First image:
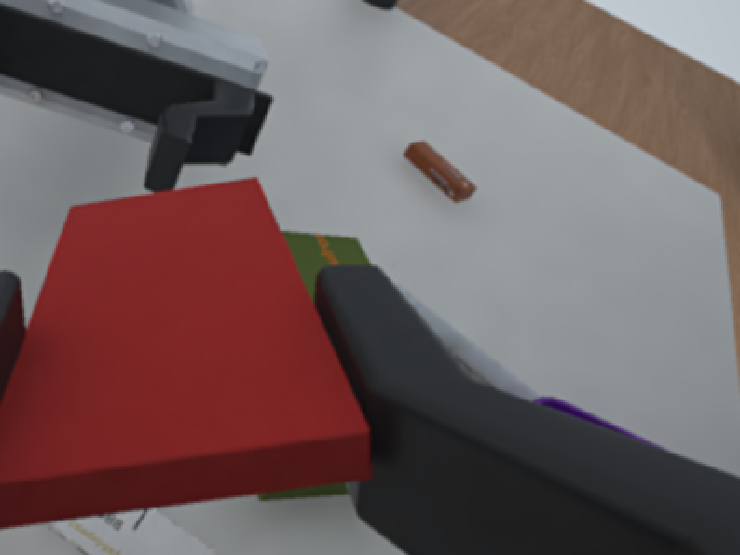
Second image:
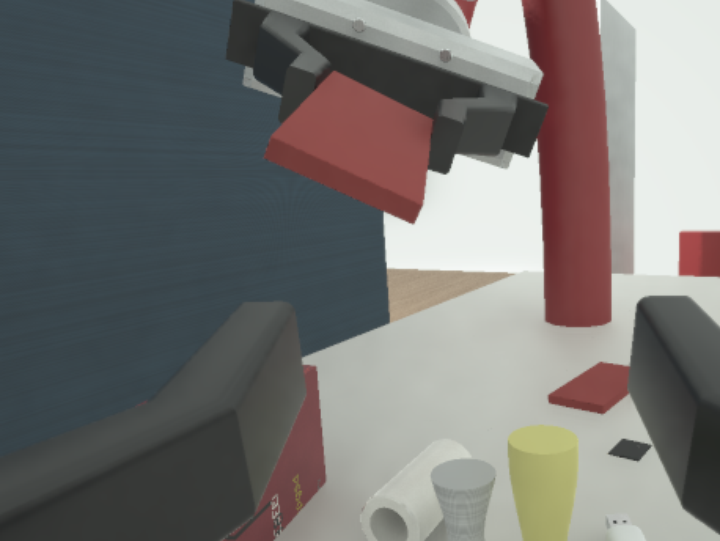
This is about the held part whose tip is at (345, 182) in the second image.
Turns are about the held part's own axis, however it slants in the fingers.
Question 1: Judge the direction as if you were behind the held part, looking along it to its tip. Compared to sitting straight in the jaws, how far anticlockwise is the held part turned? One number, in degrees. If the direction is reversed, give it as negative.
8
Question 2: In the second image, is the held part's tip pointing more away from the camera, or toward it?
toward
